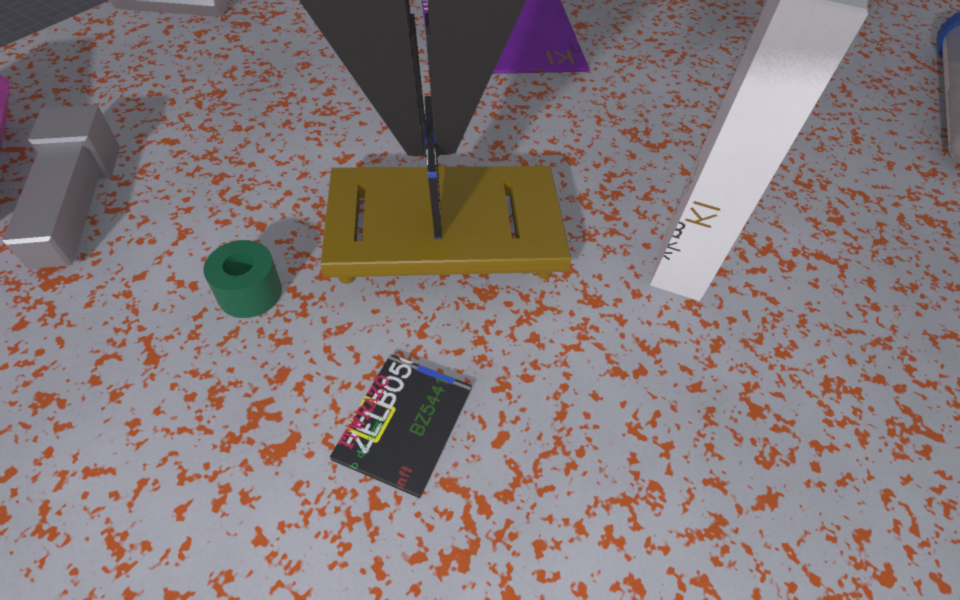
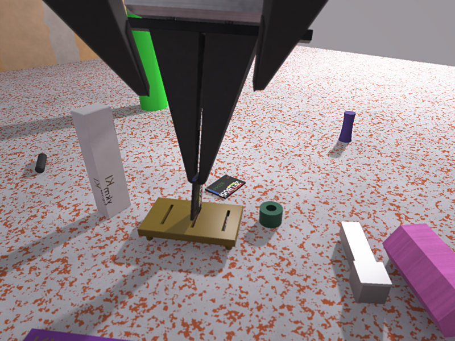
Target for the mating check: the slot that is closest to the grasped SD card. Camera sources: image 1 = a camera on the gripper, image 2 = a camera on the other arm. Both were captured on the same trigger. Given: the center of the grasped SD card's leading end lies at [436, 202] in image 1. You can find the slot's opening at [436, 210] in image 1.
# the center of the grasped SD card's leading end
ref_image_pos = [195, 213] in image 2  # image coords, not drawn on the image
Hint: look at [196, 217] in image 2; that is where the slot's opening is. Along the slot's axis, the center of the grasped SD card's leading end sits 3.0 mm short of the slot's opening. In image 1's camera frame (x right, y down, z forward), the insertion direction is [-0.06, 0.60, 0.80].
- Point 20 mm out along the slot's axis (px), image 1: [436, 157]
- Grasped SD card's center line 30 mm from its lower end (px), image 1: [430, 138]
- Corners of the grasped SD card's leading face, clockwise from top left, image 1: [431, 169], [438, 169], [441, 237], [434, 238]
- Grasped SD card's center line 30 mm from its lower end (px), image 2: [198, 176]
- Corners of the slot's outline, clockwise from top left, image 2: [198, 207], [201, 207], [193, 227], [190, 227]
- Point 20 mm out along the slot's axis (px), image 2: [194, 195]
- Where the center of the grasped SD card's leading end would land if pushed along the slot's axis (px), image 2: [196, 217]
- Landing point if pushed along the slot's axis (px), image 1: [436, 210]
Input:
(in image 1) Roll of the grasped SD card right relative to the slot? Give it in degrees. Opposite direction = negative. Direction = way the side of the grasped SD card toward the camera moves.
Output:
0
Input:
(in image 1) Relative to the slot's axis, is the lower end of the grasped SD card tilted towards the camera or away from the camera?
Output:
Away
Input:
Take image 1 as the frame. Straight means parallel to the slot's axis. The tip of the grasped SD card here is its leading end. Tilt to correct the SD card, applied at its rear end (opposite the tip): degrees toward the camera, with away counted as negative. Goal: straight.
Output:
-14°
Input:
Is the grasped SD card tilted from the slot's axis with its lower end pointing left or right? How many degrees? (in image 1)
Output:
Right, 3°
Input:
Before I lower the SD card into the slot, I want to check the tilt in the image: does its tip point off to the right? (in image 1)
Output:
Yes
